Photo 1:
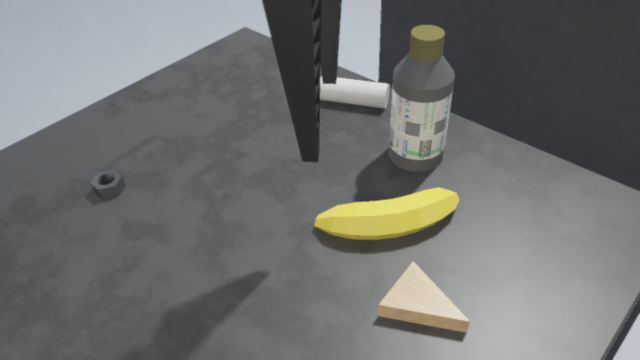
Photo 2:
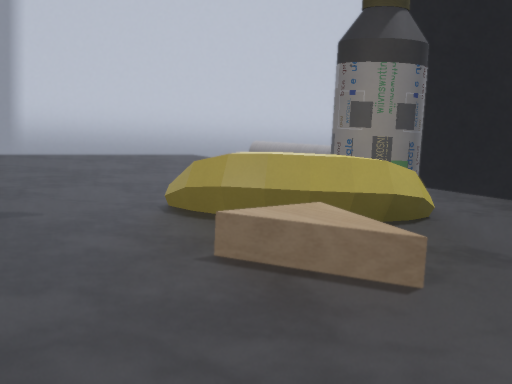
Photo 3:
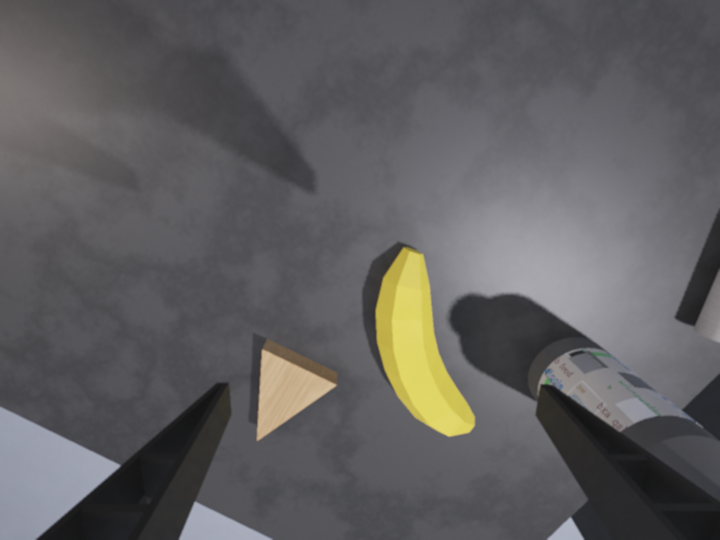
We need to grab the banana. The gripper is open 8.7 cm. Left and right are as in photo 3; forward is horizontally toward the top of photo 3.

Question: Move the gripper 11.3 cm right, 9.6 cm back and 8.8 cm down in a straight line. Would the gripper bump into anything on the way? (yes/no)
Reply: yes
